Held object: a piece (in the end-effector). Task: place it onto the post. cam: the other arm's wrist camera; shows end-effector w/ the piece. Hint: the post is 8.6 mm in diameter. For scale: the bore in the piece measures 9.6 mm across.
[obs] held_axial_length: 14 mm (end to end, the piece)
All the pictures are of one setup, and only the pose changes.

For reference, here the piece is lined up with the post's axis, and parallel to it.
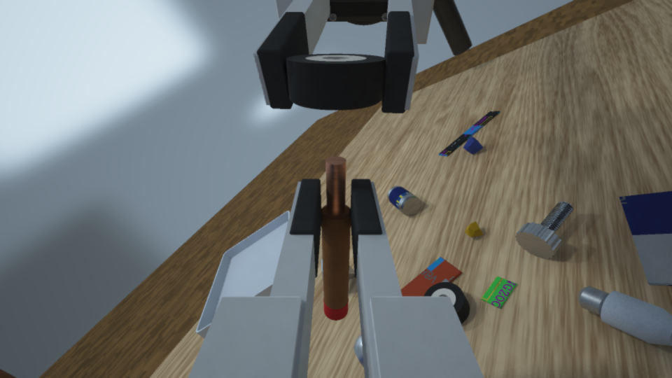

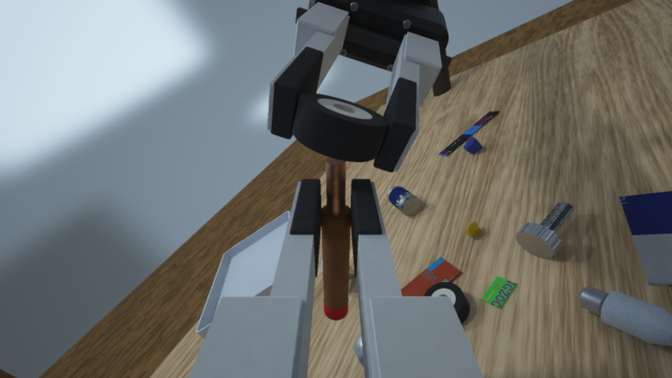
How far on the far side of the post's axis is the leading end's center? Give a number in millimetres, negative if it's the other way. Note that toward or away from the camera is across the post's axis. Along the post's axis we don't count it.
-2.9
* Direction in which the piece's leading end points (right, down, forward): [-0.28, 0.85, 0.45]

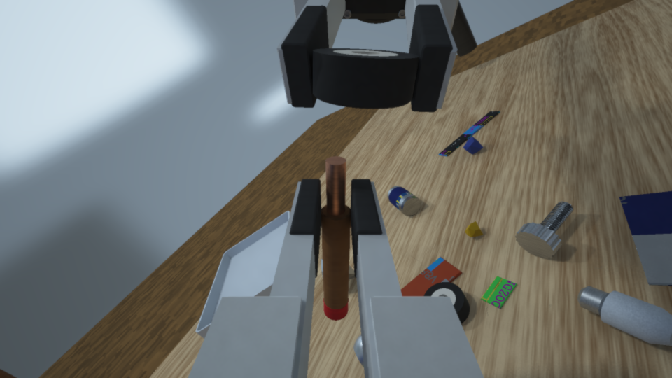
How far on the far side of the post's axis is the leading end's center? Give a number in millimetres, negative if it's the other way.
-5.6
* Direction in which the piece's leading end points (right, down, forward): [-0.04, 0.86, 0.51]

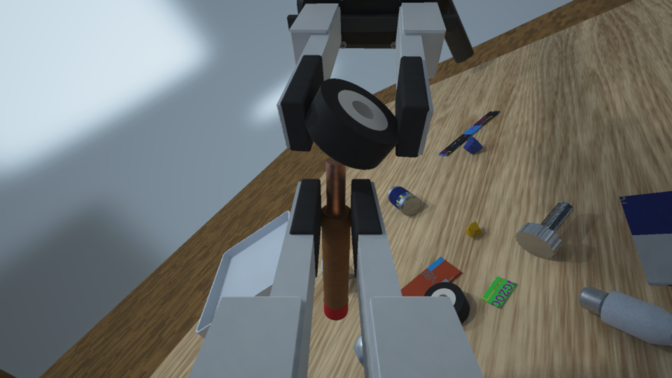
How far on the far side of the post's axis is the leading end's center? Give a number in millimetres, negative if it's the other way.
-2.8
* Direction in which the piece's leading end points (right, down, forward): [-0.48, 0.60, 0.63]

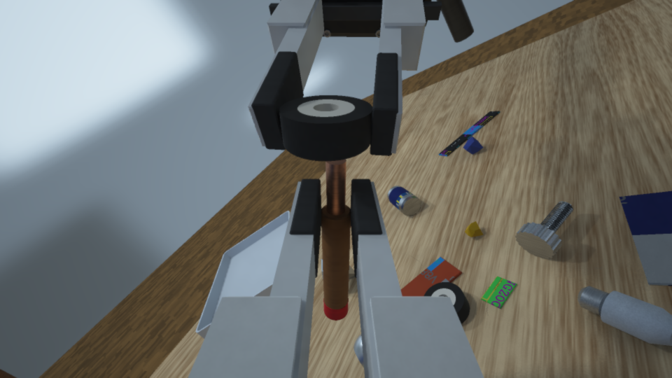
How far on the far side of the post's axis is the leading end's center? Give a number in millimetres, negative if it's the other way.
-1.7
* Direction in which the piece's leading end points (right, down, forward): [0.01, 0.84, 0.55]

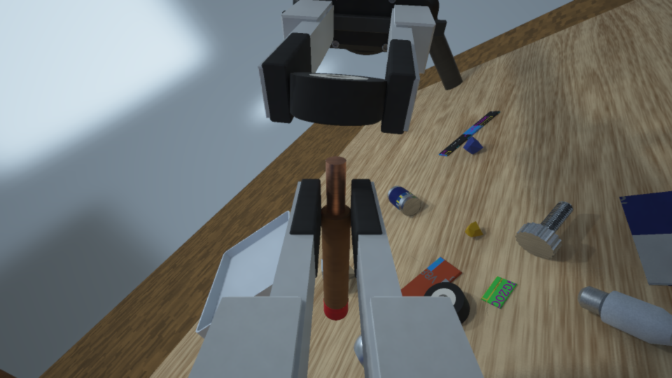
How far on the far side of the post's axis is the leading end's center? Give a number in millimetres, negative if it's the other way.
-2.2
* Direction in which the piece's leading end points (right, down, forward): [-0.07, 0.90, 0.42]

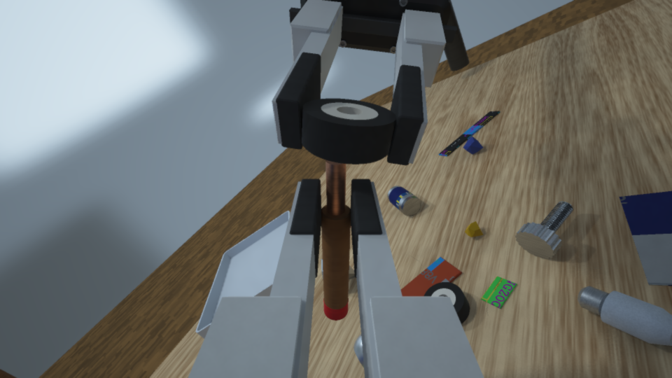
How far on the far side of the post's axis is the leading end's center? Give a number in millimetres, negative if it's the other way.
-3.1
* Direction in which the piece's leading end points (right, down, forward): [-0.10, 0.85, 0.52]

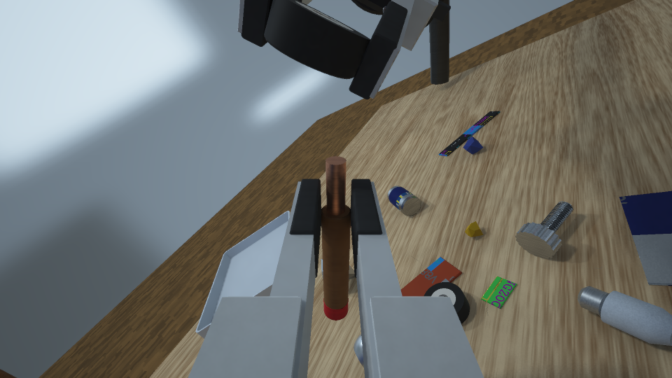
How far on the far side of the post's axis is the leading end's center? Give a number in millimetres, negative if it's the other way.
4.7
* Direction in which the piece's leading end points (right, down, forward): [-0.40, 0.76, 0.50]
